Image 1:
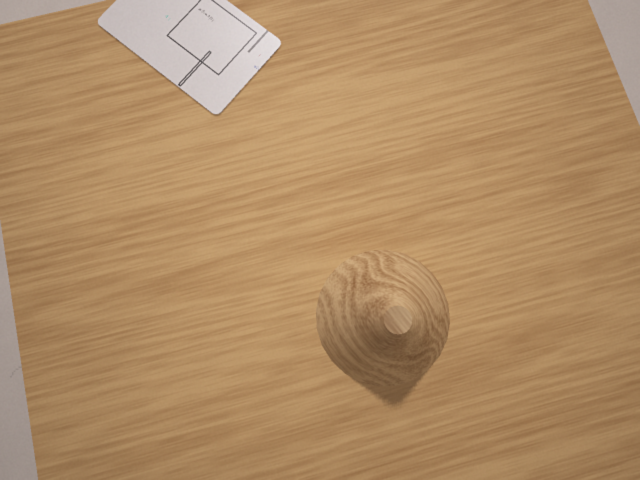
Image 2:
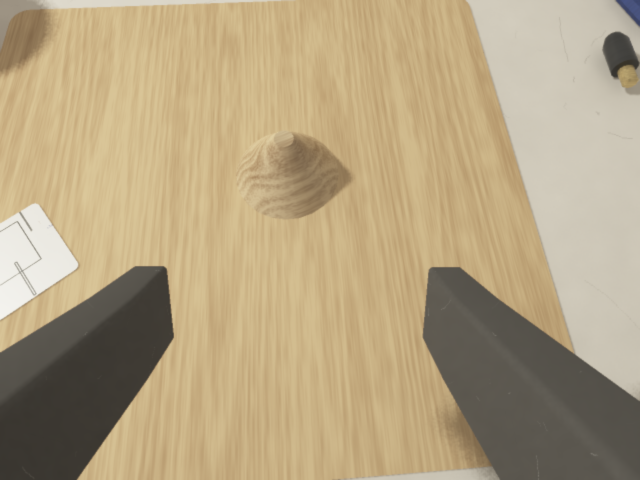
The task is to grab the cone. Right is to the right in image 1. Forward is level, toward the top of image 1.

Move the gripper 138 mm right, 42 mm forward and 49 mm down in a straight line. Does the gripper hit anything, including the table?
No
